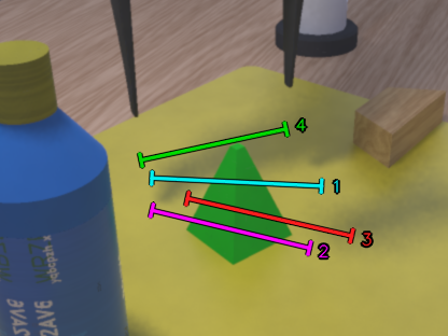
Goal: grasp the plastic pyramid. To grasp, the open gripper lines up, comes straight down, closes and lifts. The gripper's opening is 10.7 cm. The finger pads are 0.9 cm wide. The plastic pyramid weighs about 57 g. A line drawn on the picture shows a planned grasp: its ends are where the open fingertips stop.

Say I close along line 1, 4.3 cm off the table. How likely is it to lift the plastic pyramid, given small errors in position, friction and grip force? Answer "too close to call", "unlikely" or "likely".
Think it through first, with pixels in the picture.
Open fingertips: (151, 178) and (321, 186)
Way in: clear.
The fingers overlap it by 2.2 cm from their tips.
They meet a corner or a slope.
That's too steep for friction to hold.
Answer: unlikely
